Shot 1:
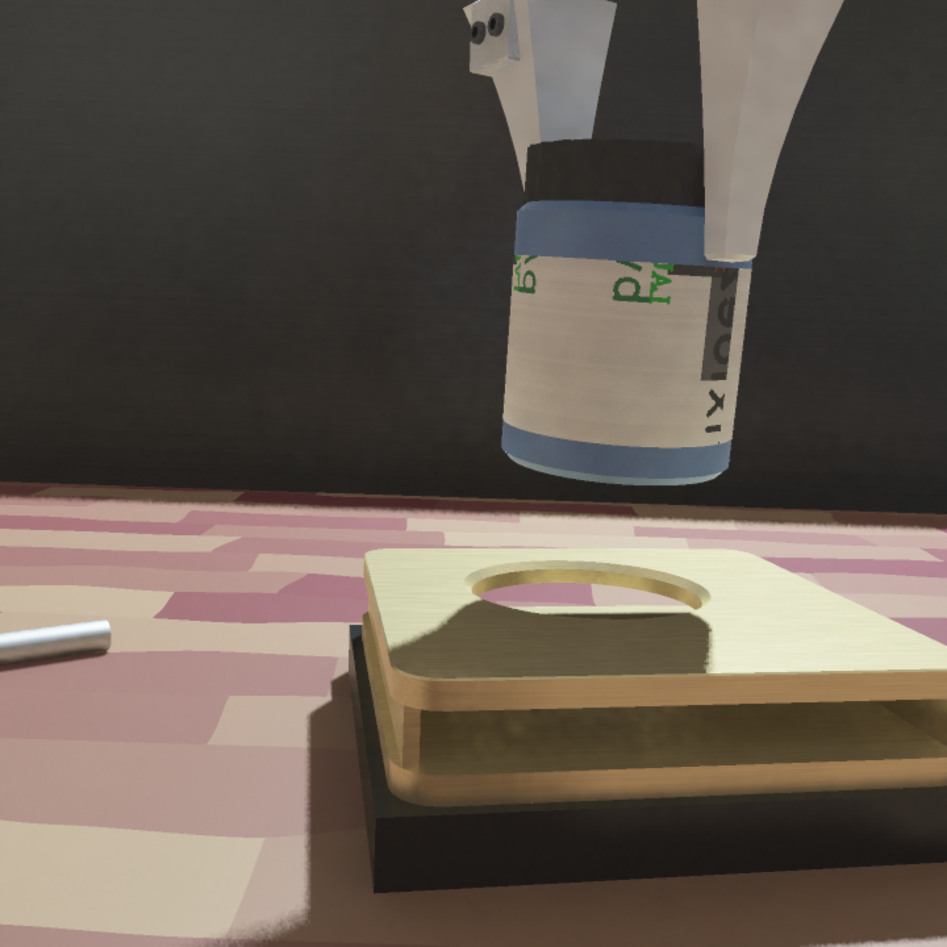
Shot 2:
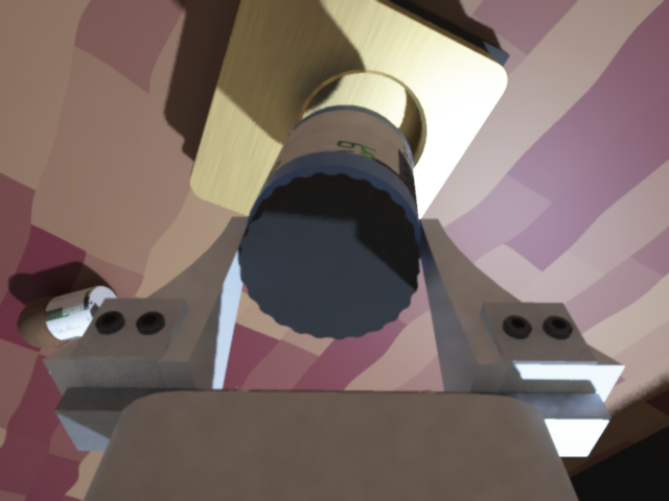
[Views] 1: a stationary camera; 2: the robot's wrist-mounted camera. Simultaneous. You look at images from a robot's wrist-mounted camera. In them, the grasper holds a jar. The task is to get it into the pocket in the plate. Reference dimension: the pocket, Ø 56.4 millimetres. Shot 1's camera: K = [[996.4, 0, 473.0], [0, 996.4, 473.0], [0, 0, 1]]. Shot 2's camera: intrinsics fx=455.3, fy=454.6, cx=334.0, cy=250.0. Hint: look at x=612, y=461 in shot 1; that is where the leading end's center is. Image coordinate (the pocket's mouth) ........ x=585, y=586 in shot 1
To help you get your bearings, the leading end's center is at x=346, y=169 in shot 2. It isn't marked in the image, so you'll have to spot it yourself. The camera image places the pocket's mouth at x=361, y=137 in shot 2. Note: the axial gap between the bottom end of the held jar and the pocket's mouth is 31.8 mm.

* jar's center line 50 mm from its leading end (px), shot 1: x=632, y=245
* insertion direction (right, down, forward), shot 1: [-0.03, 0.99, 0.12]
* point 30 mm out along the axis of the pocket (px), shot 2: x=364, y=166
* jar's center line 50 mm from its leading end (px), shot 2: x=334, y=235
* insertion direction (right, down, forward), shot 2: [0.01, -0.59, 0.81]
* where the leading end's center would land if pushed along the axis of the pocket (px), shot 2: x=345, y=138
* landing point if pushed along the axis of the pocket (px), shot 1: x=606, y=592
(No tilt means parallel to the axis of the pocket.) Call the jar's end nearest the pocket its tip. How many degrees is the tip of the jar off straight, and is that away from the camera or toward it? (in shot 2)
2.1°, away from the camera
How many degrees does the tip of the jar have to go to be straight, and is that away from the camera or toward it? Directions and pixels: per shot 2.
2.1°, toward the camera
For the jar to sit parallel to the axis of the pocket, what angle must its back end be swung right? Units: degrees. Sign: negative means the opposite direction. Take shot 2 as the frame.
5.0
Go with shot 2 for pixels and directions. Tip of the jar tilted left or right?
Right
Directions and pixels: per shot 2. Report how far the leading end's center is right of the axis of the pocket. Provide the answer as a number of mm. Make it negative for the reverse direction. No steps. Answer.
-7.3
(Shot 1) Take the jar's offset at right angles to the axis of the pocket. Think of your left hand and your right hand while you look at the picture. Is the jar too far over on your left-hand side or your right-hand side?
It's too far over on the right-hand side.
